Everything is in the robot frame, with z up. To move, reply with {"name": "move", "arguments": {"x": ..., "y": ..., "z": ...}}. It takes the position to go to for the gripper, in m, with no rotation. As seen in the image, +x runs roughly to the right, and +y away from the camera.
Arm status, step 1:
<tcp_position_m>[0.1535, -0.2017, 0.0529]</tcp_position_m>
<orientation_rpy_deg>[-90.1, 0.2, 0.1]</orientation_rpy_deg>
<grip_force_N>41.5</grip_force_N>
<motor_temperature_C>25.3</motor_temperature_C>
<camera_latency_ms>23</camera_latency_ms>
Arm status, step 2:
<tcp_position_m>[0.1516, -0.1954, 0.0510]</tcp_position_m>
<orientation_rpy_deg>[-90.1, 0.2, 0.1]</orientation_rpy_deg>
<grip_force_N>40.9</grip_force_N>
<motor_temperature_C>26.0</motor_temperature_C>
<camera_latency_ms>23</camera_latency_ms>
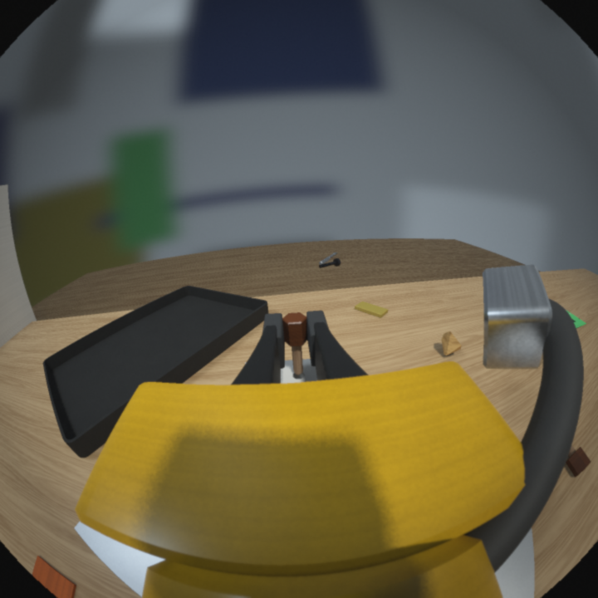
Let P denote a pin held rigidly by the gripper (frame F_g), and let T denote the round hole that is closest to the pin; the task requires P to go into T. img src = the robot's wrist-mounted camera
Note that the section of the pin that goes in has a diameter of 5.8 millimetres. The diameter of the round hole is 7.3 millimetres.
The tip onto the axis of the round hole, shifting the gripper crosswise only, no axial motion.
{"name": "move", "arguments": {"x": 0.1516, "y": -0.1954, "z": 0.0510}}
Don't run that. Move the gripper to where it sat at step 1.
{"name": "move", "arguments": {"x": 0.1535, "y": -0.2017, "z": 0.0529}}
